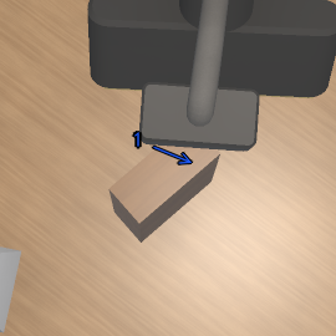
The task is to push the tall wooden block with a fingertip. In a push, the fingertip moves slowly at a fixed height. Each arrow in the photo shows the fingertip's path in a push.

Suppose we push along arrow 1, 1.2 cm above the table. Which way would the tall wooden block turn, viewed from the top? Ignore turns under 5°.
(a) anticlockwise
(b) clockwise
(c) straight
b
